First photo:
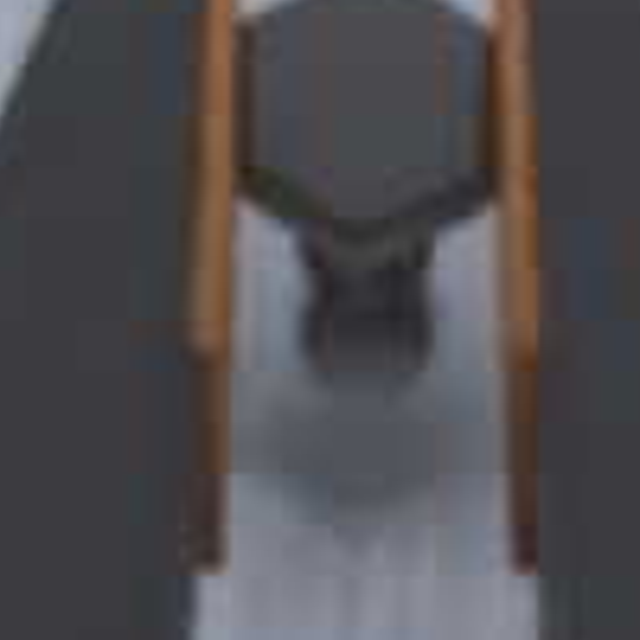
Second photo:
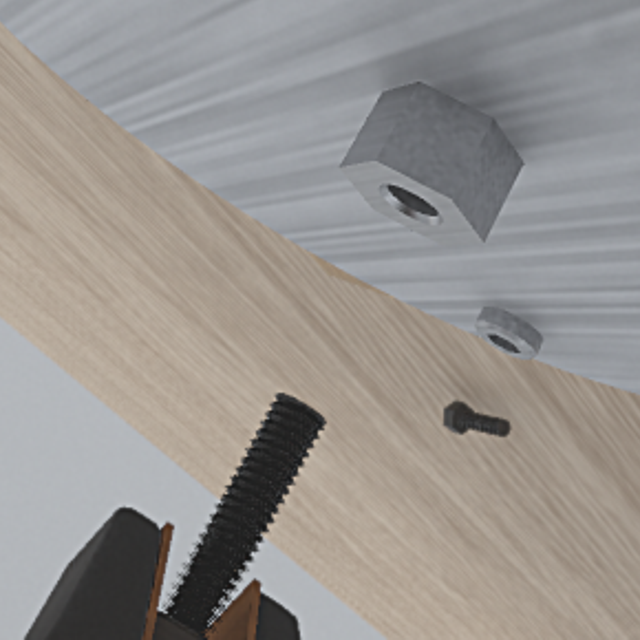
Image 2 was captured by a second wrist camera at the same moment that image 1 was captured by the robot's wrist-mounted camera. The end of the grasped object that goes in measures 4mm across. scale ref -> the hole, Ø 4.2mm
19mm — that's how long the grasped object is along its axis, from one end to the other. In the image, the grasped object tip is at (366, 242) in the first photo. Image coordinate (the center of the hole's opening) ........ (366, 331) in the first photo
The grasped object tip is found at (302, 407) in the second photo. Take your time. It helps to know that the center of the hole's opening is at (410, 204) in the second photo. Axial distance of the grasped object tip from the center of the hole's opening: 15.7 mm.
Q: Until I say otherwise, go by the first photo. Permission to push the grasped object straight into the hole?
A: Yes. It's lined up and straight, so push it straight in.
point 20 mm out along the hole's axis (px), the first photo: (366, 208)
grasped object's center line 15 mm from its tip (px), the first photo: (366, 130)
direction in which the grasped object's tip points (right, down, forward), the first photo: [0.00, 0.30, 0.95]
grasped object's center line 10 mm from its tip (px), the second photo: (223, 553)
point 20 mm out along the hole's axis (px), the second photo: (268, 467)
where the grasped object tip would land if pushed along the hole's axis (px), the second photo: (411, 204)
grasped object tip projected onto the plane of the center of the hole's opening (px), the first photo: (366, 335)
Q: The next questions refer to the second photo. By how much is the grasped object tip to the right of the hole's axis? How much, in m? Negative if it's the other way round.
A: 0.0000
